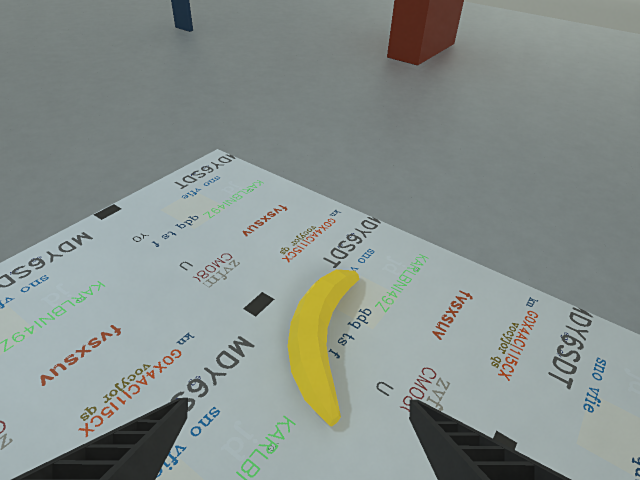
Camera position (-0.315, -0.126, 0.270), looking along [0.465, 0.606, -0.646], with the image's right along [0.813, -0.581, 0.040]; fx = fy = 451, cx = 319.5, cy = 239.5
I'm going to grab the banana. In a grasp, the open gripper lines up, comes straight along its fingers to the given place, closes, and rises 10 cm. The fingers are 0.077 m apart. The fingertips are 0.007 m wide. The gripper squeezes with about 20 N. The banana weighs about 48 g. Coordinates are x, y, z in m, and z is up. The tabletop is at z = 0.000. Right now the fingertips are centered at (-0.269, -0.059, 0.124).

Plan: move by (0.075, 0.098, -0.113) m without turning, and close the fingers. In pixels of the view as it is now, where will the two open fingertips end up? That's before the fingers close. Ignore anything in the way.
(255, 329) and (362, 331)

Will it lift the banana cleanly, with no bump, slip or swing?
Yes.

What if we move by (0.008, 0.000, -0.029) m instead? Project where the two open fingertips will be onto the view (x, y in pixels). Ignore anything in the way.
(217, 436) and (411, 436)

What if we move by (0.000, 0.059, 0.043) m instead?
(104, 219) and (316, 224)

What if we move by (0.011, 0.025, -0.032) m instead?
(199, 389) and (375, 390)

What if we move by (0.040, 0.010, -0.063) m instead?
(277, 416) and (432, 417)
